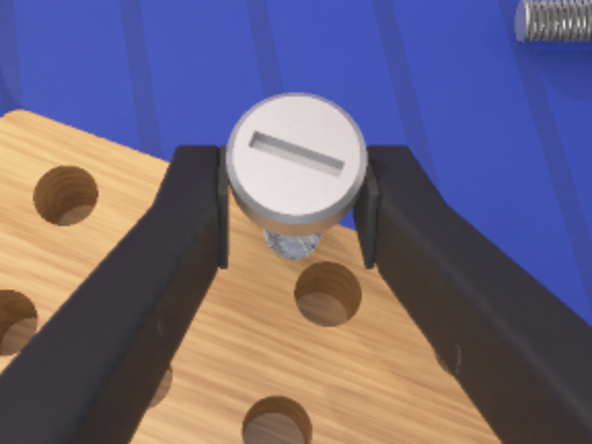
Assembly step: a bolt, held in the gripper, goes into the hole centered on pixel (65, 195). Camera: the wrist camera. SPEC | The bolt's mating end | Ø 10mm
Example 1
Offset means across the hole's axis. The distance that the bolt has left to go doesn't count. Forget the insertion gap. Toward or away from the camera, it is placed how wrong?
Too much toward the camera
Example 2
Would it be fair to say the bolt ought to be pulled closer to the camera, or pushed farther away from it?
pushed
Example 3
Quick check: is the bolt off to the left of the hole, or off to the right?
It's off to the right.
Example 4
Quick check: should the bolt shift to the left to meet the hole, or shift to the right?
It should shift to the left.
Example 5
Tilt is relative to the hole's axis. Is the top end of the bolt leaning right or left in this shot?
Left.
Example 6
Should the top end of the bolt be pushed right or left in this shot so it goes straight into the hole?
Right.
